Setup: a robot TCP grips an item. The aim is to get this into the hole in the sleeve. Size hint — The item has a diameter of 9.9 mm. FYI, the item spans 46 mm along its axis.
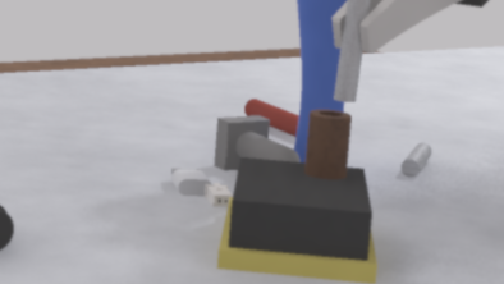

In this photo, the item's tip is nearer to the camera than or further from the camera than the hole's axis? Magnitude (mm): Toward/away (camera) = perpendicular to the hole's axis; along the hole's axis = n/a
Can't tell exactly from this view: somewhere between 6.0 mm further and 19.0 mm further. A closer look or another angle would help.
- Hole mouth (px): (330, 113)
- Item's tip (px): (344, 100)
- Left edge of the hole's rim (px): (318, 112)
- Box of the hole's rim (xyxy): [318, 111, 342, 116]
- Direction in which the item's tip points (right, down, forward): [-0.12, 0.99, 0.11]
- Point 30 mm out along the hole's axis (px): (336, 46)
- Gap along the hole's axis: 4.3 mm
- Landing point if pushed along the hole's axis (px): (343, 109)
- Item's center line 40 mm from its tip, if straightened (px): (352, 11)
